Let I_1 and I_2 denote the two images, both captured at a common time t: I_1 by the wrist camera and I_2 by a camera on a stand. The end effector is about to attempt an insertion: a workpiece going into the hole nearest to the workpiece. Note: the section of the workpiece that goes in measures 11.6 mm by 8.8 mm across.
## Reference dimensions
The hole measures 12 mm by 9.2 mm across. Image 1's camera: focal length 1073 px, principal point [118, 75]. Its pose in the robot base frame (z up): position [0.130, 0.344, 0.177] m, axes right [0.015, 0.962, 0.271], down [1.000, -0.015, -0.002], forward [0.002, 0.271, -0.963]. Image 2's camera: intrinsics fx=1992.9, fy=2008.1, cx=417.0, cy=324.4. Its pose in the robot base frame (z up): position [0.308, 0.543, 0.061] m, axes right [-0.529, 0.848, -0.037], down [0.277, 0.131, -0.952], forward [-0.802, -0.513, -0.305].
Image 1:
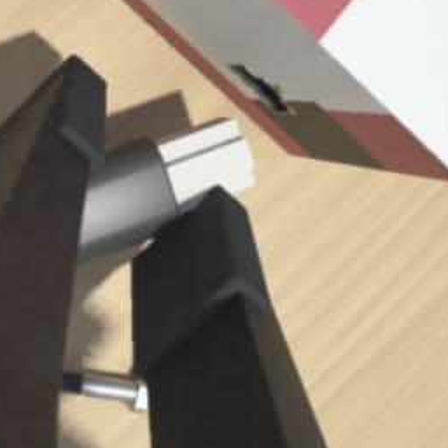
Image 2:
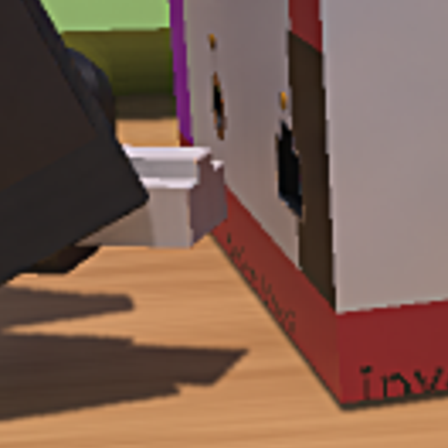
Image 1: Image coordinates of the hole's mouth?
[259, 88]
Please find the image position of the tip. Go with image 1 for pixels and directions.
[238, 149]
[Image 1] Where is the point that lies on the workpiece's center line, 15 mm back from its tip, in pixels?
[158, 179]
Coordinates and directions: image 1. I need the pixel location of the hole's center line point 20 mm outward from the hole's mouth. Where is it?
[185, 180]
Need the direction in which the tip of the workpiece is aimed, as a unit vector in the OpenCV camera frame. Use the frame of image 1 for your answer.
[0.91, -0.31, 0.26]
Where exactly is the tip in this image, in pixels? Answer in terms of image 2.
[208, 203]
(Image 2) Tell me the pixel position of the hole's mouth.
[289, 176]
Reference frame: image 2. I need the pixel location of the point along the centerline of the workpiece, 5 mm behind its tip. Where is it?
[164, 202]
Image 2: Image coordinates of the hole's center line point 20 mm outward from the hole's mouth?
[109, 195]
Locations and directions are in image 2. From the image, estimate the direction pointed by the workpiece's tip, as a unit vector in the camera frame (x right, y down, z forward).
[0.97, 0.04, -0.25]
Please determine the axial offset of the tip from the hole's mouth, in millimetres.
10.0
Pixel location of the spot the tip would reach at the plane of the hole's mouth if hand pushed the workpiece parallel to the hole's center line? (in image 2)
[298, 194]
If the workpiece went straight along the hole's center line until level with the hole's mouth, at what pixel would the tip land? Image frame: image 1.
[274, 104]
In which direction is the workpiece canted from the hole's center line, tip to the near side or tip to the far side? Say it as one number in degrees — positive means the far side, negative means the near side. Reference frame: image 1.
+11
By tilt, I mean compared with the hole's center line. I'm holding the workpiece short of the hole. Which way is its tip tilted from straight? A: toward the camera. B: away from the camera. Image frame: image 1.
B
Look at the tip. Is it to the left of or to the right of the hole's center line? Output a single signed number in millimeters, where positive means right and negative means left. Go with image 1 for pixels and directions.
+3.7
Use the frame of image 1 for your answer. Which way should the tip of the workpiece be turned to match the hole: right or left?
Left
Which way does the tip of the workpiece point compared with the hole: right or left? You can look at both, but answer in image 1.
Right
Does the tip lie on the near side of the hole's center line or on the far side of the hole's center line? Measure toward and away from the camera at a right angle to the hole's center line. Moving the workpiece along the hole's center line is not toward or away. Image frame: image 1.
Far side
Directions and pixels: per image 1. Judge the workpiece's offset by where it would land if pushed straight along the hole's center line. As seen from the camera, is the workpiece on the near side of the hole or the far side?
far
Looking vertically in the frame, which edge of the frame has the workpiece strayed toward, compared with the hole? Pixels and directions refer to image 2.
The bottom edge
